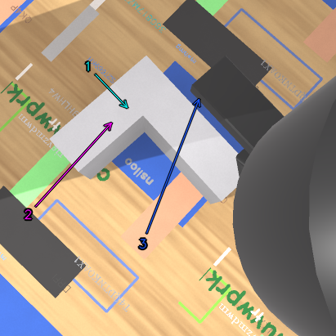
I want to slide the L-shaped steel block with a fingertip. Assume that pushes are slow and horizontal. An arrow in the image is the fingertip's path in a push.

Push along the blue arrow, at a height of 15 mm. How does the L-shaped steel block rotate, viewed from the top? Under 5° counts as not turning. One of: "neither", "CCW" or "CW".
CCW
